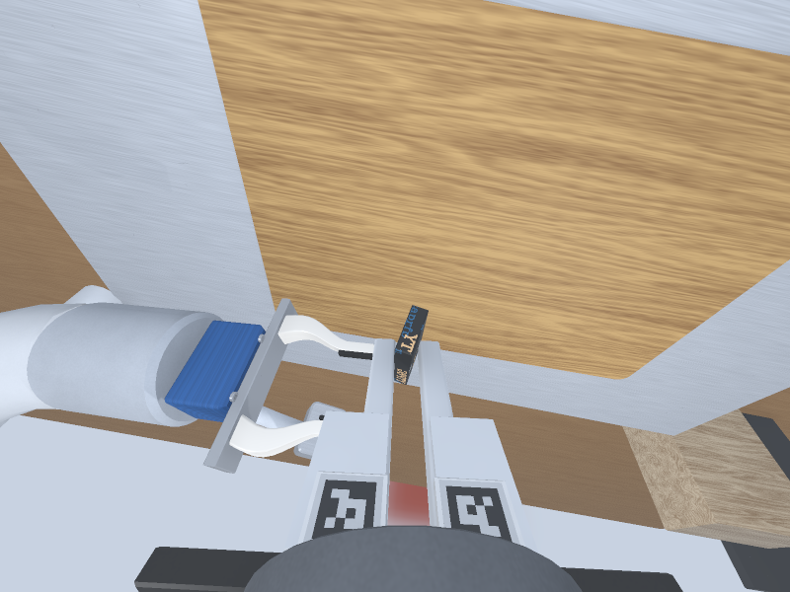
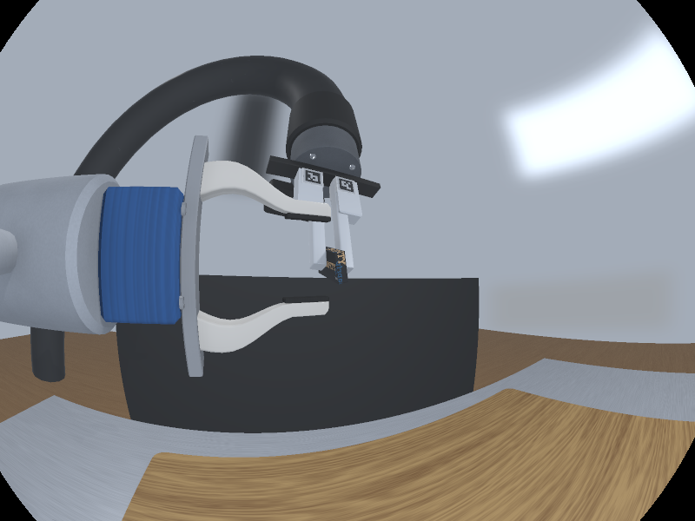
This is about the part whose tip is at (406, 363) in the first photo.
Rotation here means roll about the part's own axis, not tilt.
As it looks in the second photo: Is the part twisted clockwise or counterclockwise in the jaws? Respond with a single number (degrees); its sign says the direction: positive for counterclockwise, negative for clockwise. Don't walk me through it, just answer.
18
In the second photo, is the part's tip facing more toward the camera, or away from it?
Toward
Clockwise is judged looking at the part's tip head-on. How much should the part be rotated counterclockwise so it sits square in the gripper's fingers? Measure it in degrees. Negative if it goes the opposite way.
-18
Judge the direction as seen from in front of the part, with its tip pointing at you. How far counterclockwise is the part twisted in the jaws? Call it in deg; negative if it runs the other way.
18
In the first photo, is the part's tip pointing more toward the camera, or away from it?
Away
